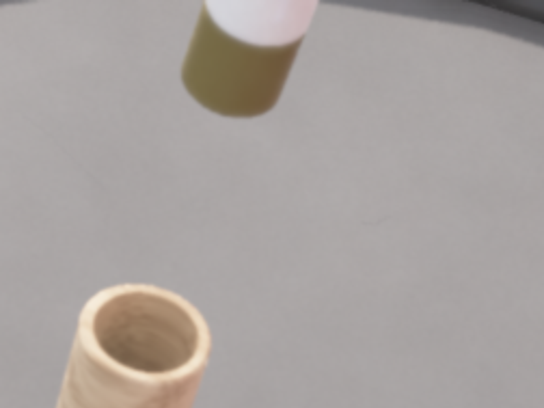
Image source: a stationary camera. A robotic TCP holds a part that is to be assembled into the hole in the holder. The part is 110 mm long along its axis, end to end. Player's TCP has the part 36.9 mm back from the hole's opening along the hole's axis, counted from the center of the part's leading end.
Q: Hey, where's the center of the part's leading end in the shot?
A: (228, 87)
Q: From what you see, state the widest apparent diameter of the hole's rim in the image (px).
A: 109 px
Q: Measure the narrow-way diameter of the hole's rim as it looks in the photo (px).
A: 79 px
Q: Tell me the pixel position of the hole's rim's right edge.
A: (198, 347)
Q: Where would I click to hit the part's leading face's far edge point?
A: (236, 61)
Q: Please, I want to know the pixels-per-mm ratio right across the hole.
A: 8.7
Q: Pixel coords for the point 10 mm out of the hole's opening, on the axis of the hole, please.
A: (163, 273)
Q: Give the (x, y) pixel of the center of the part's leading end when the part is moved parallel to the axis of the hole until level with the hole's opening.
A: (156, 323)
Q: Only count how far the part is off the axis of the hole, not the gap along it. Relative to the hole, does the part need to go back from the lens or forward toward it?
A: Forward toward the lens, 1.8 mm.
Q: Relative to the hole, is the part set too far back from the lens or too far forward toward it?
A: Too far back from the lens, 1.8 mm.
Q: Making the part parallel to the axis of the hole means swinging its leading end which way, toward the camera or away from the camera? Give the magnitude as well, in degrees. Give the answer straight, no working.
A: 0 deg
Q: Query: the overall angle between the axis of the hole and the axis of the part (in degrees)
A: 3 deg
